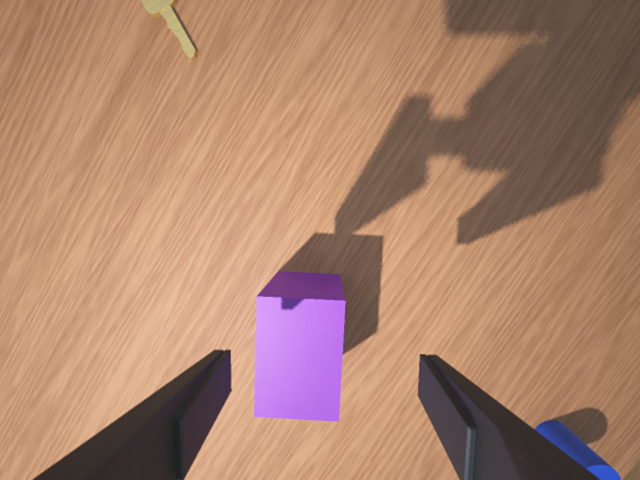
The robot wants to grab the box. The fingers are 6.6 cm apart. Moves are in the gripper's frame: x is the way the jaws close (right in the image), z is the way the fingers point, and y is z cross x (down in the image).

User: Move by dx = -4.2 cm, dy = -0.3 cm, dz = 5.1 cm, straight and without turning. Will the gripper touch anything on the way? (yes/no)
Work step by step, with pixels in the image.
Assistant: Path of the gripper's tip: [324, 372] to [246, 310]
Height above the table: 9.5 cm to 4.4 cm
After 4.9 cm, a finger hits the box at [332, 338].
Answer: yes

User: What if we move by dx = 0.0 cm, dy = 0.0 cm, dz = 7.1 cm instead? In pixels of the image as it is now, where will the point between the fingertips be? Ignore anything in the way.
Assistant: [325, 305]

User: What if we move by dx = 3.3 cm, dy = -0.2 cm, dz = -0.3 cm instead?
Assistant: [422, 373]

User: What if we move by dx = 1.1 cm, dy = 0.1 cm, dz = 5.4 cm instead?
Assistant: [345, 318]

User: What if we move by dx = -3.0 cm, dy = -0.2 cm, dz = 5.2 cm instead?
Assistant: [270, 312]
